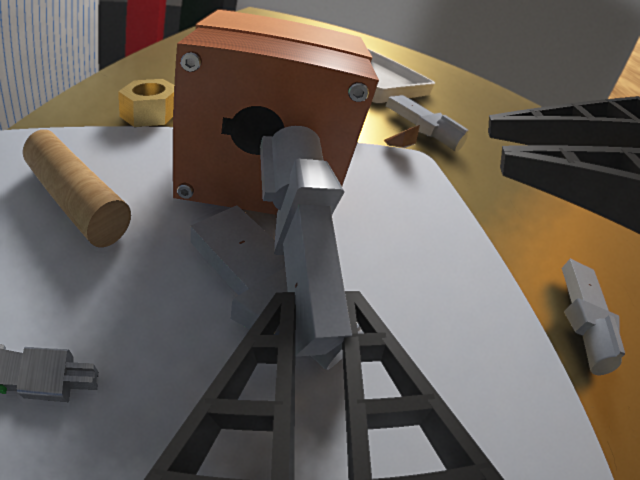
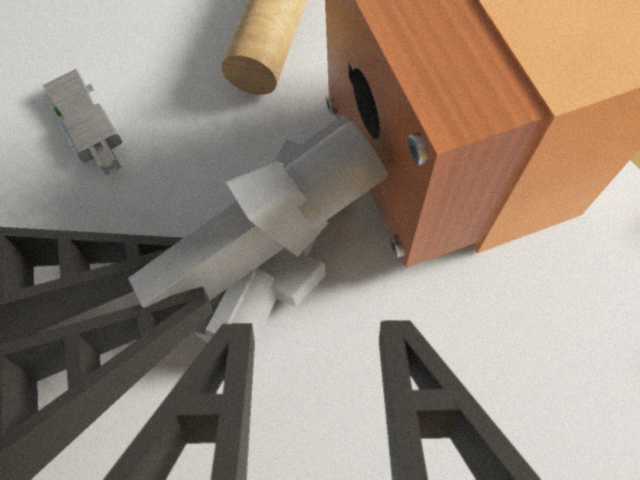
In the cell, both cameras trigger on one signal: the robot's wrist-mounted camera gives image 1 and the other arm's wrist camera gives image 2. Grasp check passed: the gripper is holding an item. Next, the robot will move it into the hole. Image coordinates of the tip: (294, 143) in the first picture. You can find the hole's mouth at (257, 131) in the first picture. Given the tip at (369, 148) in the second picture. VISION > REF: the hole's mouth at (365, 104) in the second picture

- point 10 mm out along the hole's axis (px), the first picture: (253, 145)
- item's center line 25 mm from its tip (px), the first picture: (302, 204)
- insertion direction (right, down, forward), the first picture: [-0.02, -0.70, 0.72]
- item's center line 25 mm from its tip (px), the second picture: (289, 205)
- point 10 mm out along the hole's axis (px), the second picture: (330, 115)
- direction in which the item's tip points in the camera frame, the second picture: [0.82, -0.57, -0.08]
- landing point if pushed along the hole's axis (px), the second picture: (385, 143)
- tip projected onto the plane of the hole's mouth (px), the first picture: (294, 137)

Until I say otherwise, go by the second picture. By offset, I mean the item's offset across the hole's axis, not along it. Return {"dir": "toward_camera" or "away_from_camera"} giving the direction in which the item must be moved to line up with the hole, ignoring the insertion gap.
{"dir": "away_from_camera"}

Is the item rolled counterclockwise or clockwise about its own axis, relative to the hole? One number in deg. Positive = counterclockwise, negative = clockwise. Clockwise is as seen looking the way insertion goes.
-1.0

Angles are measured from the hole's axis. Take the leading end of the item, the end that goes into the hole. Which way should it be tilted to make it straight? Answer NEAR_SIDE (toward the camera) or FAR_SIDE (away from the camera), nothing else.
FAR_SIDE

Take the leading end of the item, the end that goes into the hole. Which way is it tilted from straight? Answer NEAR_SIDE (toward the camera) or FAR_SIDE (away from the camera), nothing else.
NEAR_SIDE
